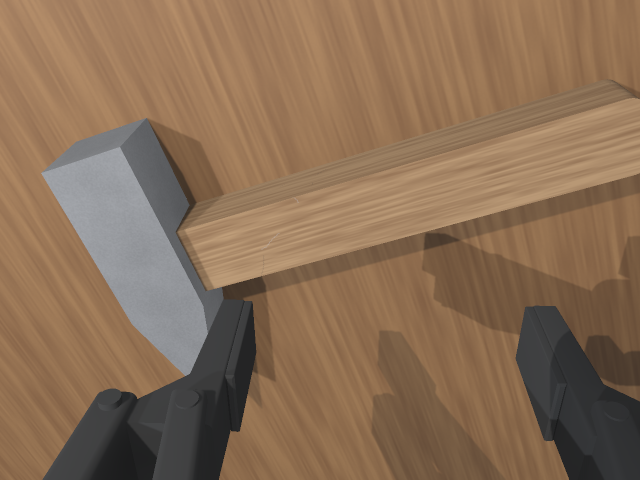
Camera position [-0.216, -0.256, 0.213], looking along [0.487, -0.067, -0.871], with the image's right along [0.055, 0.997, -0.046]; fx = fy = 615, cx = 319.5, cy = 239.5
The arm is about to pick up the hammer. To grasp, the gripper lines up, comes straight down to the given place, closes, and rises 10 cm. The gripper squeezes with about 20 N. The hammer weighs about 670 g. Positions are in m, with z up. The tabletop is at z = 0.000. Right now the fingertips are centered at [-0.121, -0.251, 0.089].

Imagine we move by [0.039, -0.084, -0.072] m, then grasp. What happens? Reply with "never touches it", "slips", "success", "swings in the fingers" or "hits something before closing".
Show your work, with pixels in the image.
Open fingertips: [79, 297] and [246, 300]
Their height above the table: 0.018 m
Way in: clear.
The fingers overlap it by 0.012 m from their tips.
Width at the pads: 0.030 m
Once gripped, the pads press on it about 10° from head-on.
Weight: about 670 g
Center of mass: [175, 248], 0.021 m horizontally from the middle of where it's gripped
The pads can hold that.
Answer: success
